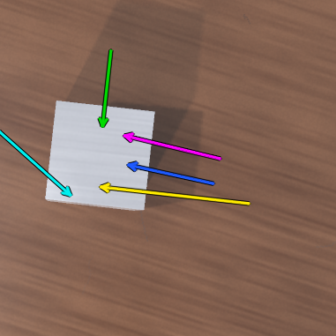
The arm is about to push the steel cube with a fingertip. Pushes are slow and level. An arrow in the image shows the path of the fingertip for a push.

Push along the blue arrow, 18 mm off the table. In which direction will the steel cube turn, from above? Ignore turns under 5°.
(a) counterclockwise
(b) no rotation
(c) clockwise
b
